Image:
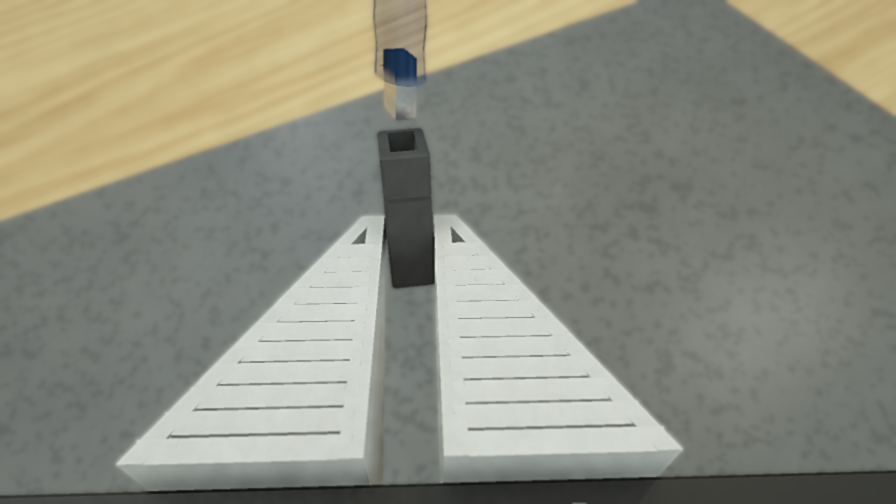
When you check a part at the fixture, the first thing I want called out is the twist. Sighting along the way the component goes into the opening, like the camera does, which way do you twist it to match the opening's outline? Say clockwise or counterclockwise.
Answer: clockwise
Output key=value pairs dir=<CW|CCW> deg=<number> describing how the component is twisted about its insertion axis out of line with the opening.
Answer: dir=CCW deg=13
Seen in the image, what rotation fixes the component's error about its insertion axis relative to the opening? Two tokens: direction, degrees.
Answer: clockwise 13
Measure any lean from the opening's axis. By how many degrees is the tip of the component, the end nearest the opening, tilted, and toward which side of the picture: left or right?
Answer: 4° to the left
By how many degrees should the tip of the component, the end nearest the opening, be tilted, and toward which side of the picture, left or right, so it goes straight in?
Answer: 4° to the right
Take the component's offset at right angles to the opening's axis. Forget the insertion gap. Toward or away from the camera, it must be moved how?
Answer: Toward the camera
